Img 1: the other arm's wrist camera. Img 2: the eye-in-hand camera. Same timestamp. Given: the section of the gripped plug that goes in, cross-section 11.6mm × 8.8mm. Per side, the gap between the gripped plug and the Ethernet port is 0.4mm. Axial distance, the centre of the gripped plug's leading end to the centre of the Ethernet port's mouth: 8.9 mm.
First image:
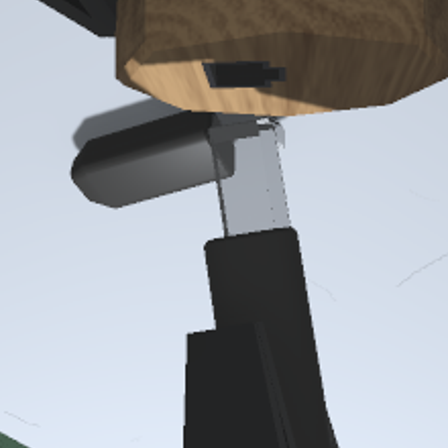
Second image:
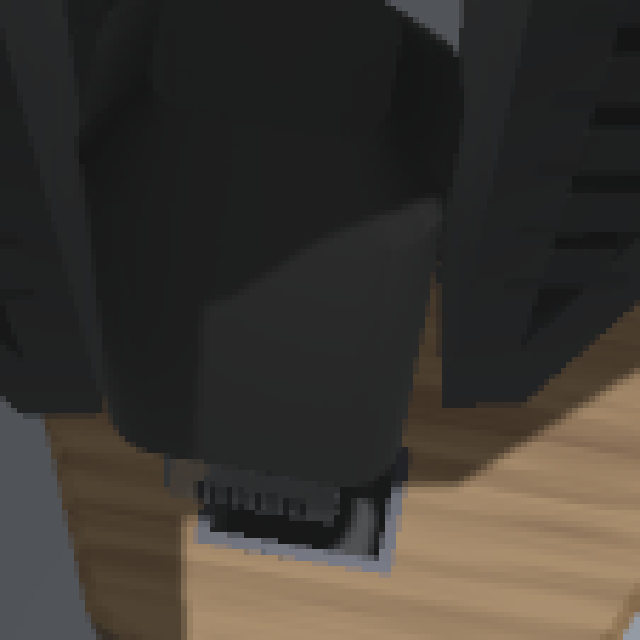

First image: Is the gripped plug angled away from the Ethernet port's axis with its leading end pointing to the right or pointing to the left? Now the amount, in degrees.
left, 8 deg
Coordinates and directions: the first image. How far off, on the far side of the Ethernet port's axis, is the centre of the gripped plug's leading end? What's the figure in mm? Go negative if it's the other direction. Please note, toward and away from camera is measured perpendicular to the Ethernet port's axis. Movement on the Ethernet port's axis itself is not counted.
-3.1
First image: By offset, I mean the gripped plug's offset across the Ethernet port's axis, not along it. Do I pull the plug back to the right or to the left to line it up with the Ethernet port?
right
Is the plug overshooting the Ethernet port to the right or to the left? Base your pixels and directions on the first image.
left
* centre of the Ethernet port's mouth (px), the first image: [238, 75]
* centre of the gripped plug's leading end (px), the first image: [234, 131]
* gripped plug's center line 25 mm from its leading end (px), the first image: [263, 311]
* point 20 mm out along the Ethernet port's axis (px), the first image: [240, 213]
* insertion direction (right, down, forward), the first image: [-0.02, -0.99, 0.16]
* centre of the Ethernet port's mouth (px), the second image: [303, 495]
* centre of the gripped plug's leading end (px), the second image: [258, 466]
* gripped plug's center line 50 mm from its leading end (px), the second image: [274, 102]
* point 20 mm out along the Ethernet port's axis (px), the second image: [305, 429]
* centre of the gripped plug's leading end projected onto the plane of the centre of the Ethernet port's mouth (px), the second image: [259, 494]
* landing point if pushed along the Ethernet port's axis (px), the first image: [234, 69]
